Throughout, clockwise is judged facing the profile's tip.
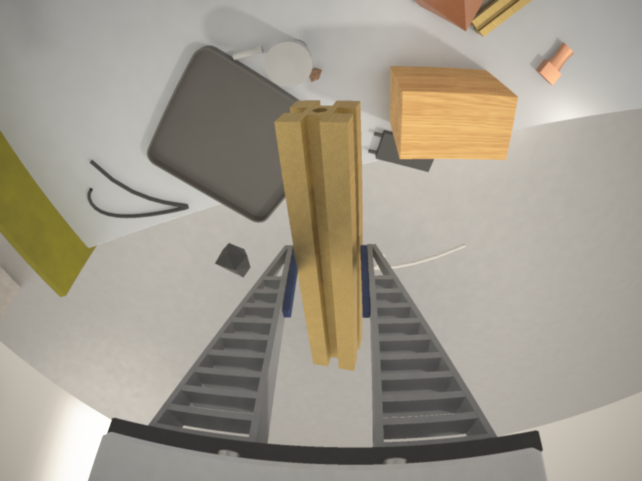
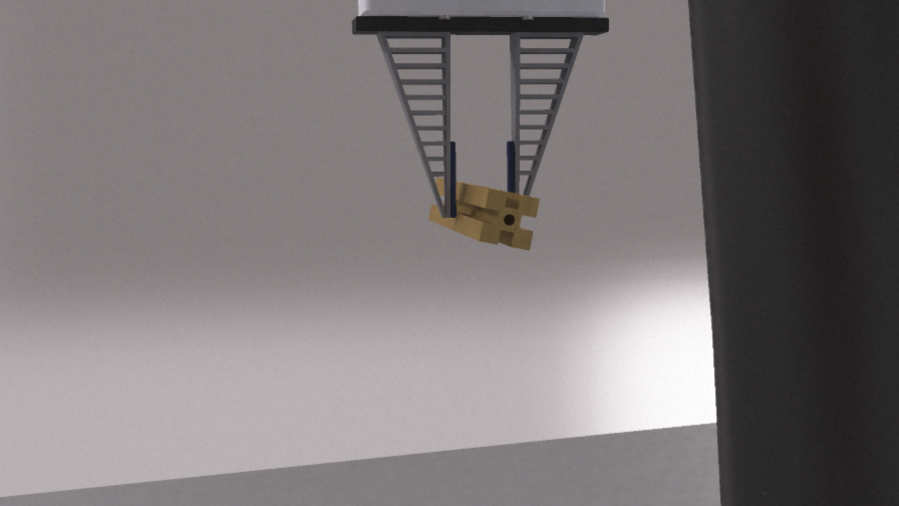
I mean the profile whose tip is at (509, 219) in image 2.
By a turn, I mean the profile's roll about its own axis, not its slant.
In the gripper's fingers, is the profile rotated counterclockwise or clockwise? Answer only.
clockwise
